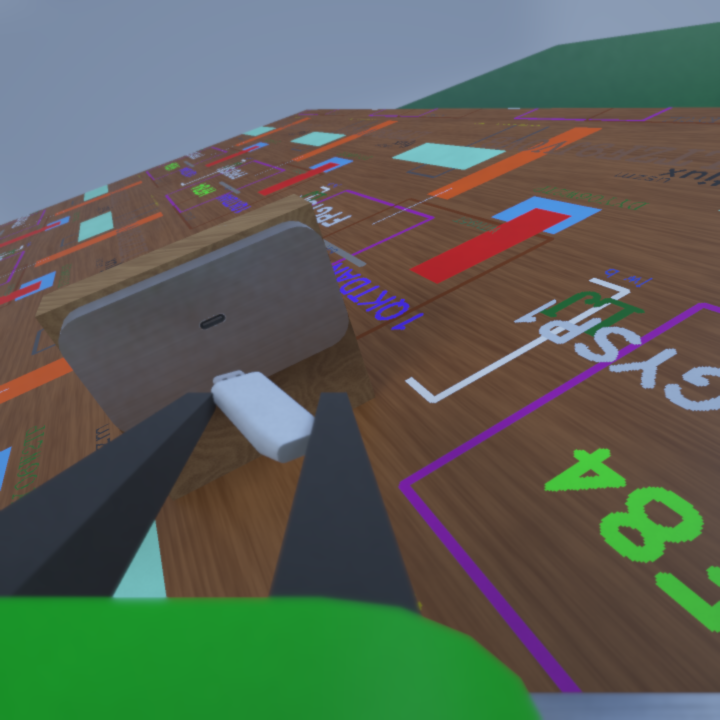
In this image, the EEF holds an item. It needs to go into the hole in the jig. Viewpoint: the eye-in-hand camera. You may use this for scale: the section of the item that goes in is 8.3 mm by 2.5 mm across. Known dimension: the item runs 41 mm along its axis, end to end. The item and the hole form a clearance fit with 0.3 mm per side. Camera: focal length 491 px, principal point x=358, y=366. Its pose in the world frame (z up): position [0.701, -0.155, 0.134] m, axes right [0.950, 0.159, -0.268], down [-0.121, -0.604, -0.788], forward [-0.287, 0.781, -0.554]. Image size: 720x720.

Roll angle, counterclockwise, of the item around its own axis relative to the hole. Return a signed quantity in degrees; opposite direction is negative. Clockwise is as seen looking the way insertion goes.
-18

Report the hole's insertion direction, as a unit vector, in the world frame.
[-0.55, 0.83, 0.00]

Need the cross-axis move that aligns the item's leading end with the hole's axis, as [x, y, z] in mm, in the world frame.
[1.6, 1.1, -0.5]

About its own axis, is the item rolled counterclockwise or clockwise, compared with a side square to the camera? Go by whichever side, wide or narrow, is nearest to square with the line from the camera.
clockwise

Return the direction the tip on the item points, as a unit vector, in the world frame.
[-0.71, 0.70, 0.00]
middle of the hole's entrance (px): x=212, y=321
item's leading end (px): x=227, y=377
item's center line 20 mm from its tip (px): x=258, y=406
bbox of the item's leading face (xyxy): [212, 370, 242, 384]
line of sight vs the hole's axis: 23°
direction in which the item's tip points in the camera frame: [-0.57, -0.33, 0.75]
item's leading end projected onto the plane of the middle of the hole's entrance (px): x=206, y=322
